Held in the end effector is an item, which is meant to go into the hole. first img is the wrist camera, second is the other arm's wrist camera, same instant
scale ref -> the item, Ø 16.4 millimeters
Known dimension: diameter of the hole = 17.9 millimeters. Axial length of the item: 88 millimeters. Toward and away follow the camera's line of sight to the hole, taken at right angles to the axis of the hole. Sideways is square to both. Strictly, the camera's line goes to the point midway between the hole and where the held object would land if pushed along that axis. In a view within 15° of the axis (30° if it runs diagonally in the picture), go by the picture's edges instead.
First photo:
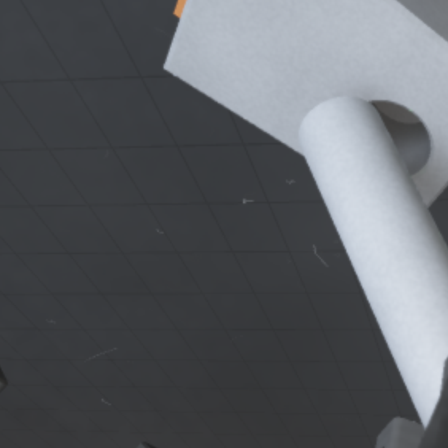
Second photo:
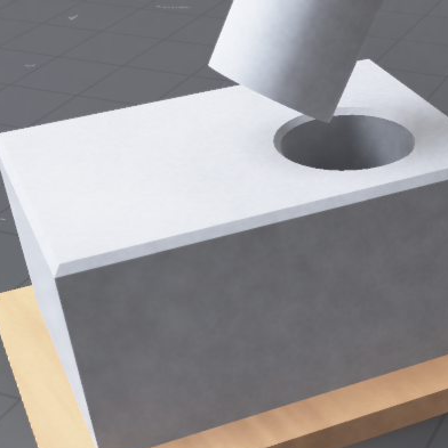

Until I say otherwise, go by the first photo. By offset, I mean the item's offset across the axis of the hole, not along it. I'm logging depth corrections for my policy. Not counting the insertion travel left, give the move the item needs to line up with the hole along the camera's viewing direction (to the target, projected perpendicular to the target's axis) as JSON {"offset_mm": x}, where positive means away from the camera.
{"offset_mm": 3}
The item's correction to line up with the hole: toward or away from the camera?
Away
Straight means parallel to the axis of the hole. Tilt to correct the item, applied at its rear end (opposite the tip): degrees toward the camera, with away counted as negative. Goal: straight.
2°
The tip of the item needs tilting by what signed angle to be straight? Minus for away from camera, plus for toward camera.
-2°
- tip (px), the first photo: (340, 132)
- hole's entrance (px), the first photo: (388, 144)
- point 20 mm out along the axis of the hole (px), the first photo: (370, 203)
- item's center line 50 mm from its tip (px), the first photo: (443, 347)
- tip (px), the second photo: (270, 93)
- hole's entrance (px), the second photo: (347, 136)
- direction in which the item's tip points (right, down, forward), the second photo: [-0.42, 0.85, 0.32]
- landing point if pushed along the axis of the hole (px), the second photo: (274, 149)
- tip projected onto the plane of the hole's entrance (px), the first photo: (348, 112)
